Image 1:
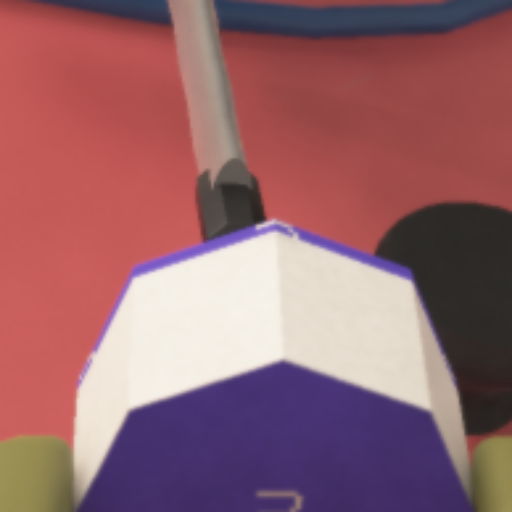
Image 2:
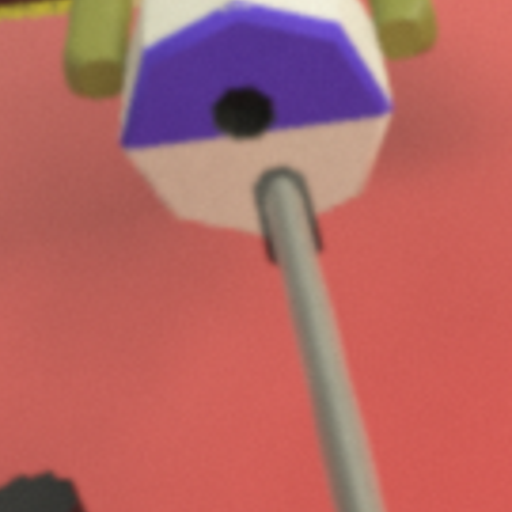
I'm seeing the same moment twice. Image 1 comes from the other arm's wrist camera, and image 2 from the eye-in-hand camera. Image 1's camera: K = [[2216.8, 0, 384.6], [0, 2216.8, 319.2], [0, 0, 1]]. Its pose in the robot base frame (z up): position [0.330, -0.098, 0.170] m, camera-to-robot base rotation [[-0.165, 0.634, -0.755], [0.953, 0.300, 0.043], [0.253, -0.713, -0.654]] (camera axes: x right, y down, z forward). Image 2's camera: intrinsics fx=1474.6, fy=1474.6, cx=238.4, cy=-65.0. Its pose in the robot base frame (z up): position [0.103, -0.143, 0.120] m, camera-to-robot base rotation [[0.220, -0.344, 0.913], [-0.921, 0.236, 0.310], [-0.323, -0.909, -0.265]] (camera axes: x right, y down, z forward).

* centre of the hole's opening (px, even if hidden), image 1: (281, 346)
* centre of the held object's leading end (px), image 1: (237, 249)
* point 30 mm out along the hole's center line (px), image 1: (268, 126)
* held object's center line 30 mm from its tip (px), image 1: (199, 48)
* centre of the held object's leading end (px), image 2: (279, 188)
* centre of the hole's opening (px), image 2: (243, 113)
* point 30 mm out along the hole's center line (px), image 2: (254, 334)
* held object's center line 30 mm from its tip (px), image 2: (342, 441)
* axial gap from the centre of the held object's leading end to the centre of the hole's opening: 12.2 mm
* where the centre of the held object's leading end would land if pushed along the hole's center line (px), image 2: (273, 110)
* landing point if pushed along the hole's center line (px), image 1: (241, 347)
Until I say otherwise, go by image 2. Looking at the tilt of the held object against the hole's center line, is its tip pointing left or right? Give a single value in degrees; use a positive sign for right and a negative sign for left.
-5
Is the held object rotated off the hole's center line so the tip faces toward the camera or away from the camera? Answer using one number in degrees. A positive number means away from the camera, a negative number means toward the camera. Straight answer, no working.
2
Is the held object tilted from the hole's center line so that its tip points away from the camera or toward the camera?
away
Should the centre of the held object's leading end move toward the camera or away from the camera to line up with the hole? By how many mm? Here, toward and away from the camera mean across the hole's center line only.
away, 0.1 mm
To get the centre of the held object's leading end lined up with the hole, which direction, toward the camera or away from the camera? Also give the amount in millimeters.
away, 0.1 mm
